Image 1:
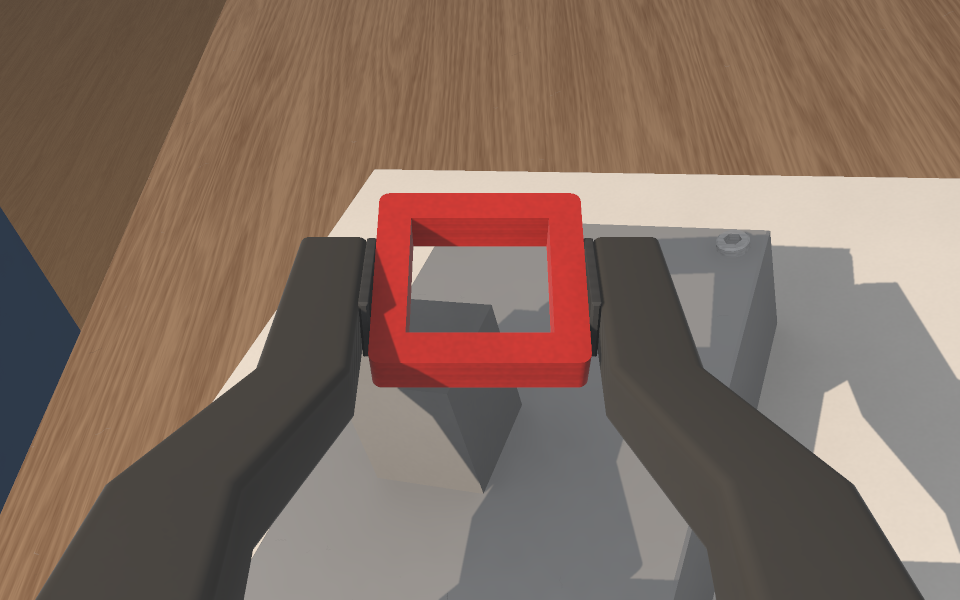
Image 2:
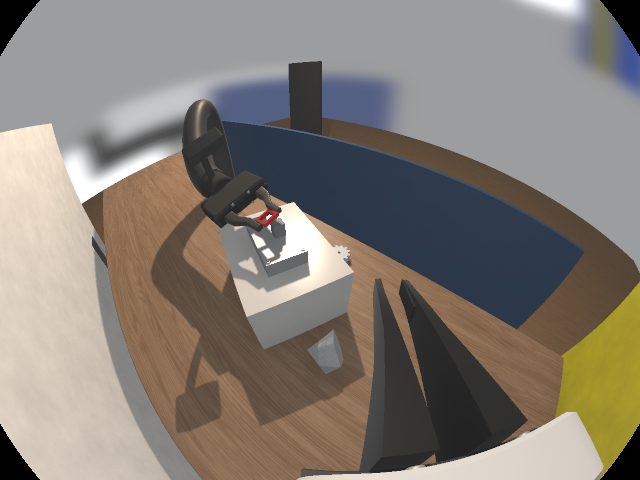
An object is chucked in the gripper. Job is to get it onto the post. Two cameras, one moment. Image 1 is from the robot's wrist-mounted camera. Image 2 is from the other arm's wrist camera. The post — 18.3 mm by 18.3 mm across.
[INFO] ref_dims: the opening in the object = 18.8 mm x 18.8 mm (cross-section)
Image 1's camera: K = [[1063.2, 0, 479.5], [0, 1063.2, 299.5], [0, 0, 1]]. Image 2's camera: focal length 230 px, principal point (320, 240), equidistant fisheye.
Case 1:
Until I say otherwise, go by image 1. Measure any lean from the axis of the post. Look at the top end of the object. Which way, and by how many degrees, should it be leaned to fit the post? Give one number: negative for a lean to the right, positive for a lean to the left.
+9.2°
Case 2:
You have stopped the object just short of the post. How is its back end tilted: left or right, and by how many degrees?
Right, 9.2°
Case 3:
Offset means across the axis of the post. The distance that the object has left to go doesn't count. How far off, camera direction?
8 mm too close to the camera.
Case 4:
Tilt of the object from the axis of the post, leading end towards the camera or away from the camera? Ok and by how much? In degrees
away, 16.9°
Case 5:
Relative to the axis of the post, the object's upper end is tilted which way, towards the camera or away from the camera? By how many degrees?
towards, 16.9°
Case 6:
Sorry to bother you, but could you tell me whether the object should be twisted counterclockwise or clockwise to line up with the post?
Clockwise
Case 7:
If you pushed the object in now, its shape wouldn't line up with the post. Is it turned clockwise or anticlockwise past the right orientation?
It's turned anticlockwise past it.
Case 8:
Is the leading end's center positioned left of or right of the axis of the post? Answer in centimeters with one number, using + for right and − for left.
+1.1
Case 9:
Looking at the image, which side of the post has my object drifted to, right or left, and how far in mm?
Right, 11 mm
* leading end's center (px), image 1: (480, 300)
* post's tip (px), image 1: (413, 342)
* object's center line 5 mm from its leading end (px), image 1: (480, 278)
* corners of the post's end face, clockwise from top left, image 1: (384, 297), (491, 304), (446, 394), (333, 381)
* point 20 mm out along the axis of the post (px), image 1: (373, 236)
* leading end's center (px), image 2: (268, 219)
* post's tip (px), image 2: (277, 222)
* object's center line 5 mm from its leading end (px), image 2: (266, 217)
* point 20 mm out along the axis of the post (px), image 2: (275, 211)
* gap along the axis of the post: 1.0 cm
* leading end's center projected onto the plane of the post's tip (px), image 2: (268, 224)
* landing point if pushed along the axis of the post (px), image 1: (495, 350)
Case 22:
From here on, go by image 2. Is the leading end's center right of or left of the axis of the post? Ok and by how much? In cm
left, 1.3 cm
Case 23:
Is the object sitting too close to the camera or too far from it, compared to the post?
Too close
